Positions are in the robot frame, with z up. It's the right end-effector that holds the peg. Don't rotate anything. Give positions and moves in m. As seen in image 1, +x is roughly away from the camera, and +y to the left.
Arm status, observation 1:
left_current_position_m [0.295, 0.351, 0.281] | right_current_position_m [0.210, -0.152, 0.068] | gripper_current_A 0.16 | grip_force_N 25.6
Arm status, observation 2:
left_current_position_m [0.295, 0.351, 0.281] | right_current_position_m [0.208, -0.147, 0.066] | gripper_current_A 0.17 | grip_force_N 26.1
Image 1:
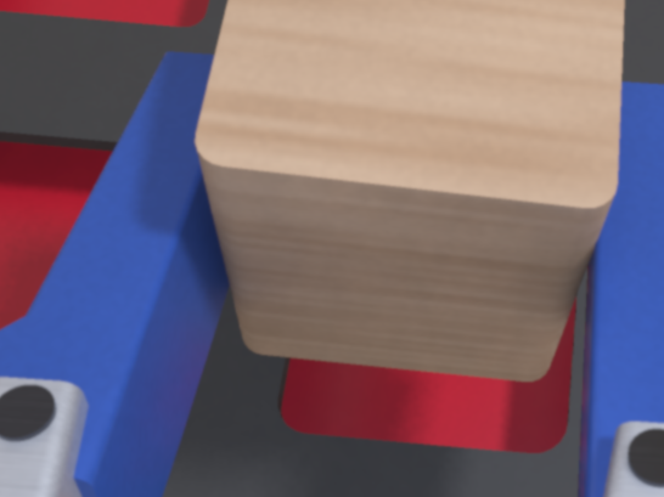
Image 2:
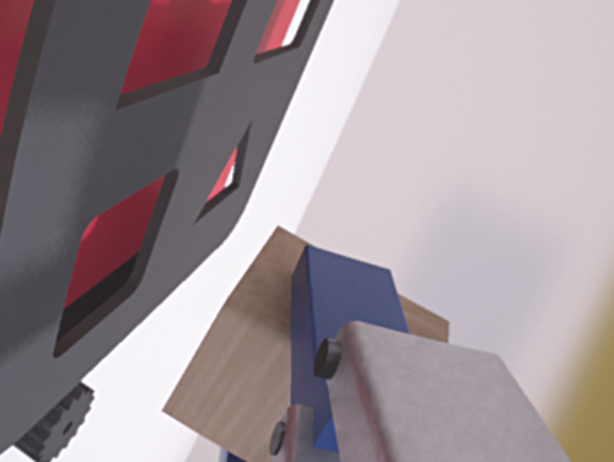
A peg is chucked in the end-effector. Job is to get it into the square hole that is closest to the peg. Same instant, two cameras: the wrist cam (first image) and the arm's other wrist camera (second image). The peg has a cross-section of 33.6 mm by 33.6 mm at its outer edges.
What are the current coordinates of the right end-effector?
[0.208, -0.147, 0.066]

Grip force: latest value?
26.1 N

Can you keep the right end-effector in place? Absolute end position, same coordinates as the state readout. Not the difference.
[0.208, -0.147, 0.066]
